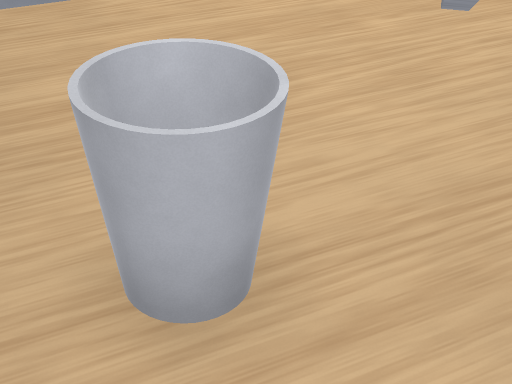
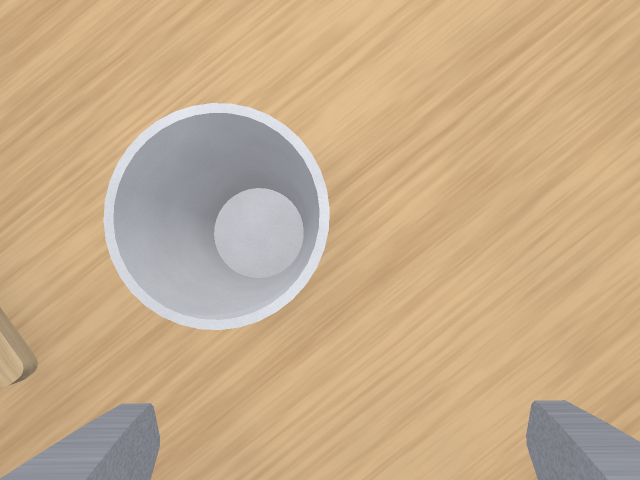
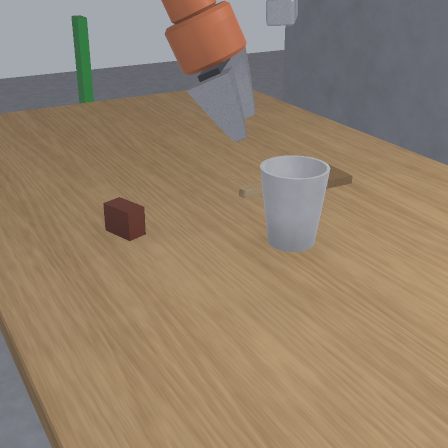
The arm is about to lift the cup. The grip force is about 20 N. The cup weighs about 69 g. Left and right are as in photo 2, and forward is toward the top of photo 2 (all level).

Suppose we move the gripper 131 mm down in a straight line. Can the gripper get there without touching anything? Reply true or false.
true
